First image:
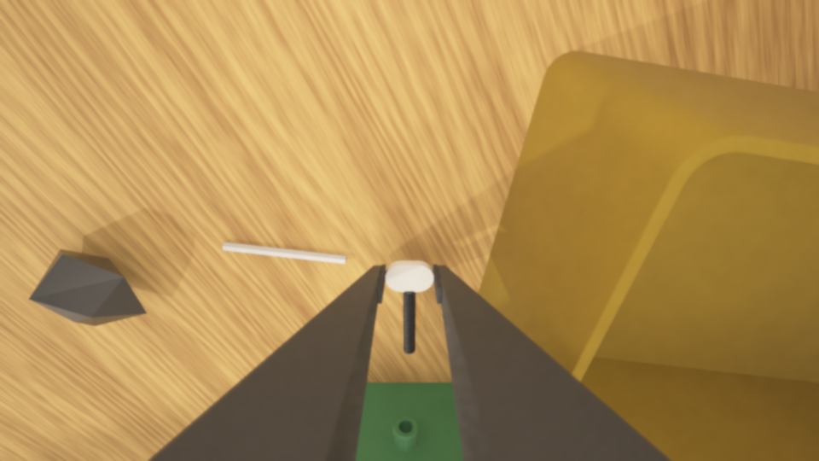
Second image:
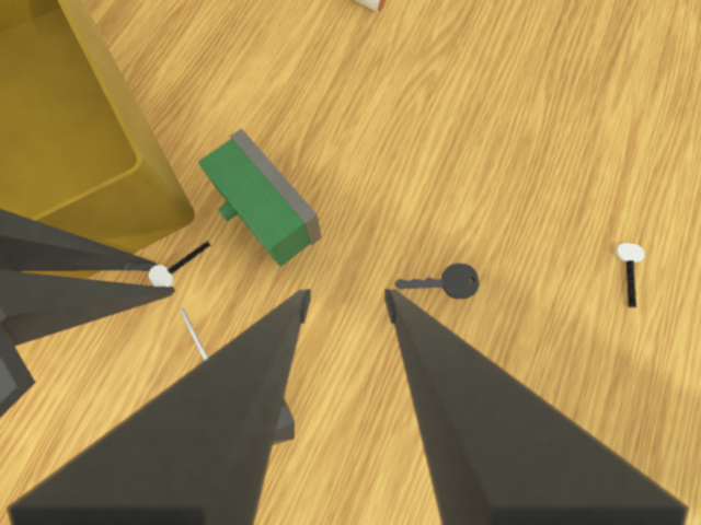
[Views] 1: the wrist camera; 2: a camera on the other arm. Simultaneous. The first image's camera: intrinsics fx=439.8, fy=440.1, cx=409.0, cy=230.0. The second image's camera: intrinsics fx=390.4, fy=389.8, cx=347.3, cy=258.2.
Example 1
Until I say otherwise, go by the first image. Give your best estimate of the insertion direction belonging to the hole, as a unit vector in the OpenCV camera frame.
[0.00, 0.86, 0.52]
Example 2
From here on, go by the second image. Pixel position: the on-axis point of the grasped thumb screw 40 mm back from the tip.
(158, 279)
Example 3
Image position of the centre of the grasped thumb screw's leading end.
(209, 242)
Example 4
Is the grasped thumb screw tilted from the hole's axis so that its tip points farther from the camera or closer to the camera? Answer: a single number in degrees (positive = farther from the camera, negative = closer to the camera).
0.0
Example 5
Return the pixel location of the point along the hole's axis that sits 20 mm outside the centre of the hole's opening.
(195, 235)
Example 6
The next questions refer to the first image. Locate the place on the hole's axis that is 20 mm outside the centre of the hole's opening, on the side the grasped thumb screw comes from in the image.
(405, 391)
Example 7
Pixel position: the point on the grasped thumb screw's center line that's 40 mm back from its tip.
(409, 271)
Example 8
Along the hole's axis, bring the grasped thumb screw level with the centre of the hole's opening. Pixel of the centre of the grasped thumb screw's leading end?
(409, 379)
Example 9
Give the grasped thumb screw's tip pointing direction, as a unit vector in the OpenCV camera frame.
[0.00, 0.86, 0.52]
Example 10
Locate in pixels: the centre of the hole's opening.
(405, 426)
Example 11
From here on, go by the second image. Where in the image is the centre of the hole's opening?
(222, 215)
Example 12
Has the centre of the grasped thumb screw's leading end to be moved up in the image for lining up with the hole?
Yes
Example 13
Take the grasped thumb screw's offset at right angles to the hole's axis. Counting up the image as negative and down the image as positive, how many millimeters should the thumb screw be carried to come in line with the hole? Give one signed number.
-9.1 mm
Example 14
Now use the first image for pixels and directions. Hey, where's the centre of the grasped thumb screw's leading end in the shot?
(409, 350)
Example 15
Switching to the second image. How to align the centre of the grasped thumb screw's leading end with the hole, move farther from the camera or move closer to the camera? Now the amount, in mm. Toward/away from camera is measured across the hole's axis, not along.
Closer, 20.3 mm
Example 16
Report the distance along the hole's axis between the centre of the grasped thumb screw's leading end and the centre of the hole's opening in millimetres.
17.8 mm
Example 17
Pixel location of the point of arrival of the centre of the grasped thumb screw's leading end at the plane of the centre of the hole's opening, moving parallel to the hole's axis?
(231, 226)
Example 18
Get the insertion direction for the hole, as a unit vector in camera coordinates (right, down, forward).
[0.77, -0.62, 0.18]
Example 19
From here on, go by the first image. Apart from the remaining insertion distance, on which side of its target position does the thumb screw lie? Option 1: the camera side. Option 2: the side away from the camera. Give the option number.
2
